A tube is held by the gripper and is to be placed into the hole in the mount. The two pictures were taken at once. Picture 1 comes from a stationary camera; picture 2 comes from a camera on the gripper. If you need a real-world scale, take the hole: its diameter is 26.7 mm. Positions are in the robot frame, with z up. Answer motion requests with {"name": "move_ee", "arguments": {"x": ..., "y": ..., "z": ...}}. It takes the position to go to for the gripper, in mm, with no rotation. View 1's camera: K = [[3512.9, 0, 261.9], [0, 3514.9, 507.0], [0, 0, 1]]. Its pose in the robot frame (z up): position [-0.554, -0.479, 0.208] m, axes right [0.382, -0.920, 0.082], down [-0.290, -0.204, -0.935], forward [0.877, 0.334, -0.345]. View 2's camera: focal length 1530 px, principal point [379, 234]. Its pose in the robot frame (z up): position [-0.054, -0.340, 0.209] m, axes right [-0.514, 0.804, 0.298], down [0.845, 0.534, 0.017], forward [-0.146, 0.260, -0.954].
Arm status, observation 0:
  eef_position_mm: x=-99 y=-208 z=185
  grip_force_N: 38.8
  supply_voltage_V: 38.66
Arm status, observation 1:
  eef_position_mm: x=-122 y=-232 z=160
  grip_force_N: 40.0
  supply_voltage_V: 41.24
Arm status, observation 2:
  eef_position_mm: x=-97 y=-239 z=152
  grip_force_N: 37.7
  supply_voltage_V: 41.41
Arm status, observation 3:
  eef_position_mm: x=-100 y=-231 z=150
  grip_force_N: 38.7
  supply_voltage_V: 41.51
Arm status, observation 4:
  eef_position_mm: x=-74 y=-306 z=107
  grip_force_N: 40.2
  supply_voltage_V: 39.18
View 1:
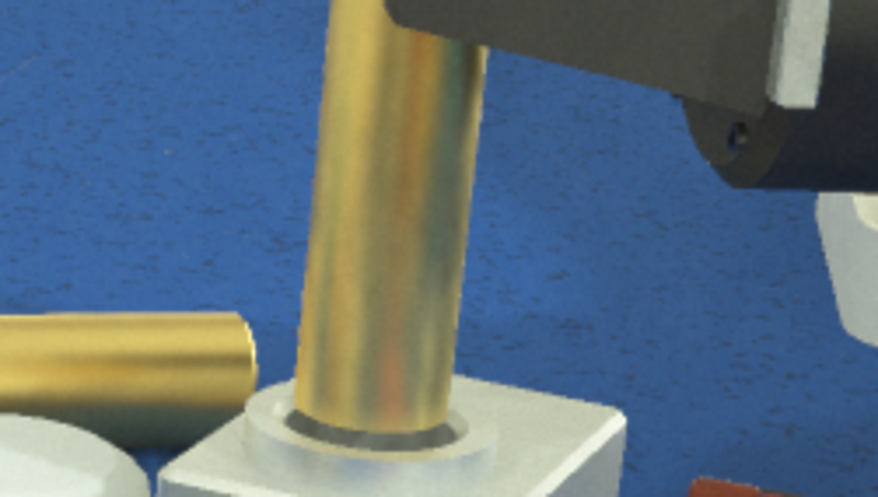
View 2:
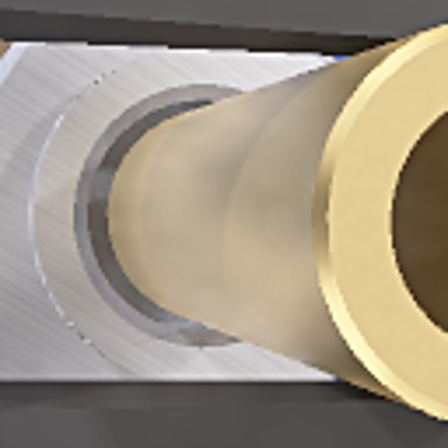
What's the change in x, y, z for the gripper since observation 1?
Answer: x=48 y=-74 z=-53
